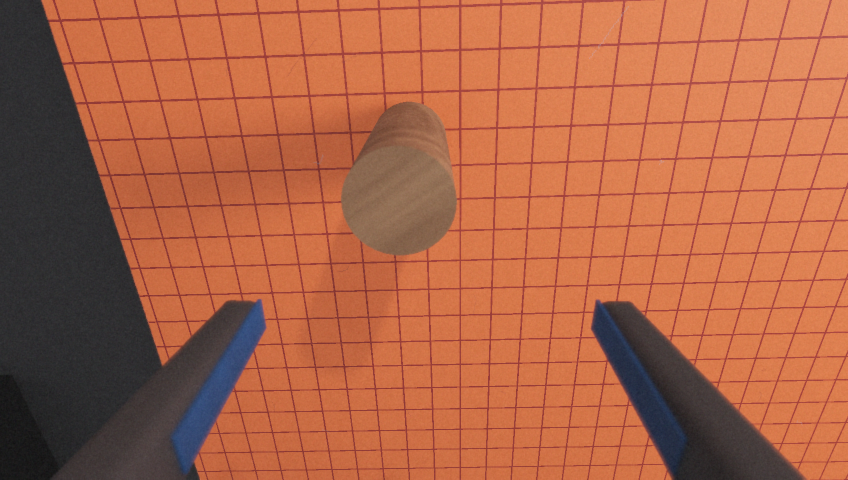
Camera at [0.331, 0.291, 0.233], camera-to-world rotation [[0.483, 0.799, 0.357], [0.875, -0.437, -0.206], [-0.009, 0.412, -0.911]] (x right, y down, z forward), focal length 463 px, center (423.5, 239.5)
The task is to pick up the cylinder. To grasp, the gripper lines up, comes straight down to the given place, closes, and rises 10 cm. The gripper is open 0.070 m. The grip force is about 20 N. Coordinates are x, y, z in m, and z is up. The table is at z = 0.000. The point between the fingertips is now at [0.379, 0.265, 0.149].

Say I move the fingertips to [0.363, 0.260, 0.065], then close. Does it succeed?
Yes.

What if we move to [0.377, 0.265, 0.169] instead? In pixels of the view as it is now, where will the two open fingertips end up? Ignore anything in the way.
[221, 368] and [625, 369]

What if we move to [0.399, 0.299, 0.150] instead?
[450, 317] and [782, 317]

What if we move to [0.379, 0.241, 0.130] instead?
[215, 309] and [483, 310]

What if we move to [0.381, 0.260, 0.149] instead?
[252, 327] and [576, 327]

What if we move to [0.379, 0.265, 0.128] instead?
[290, 267] and [566, 268]

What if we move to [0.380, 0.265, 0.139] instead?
[280, 292] and [580, 293]

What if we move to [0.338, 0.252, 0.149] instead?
[81, 179] and [453, 179]
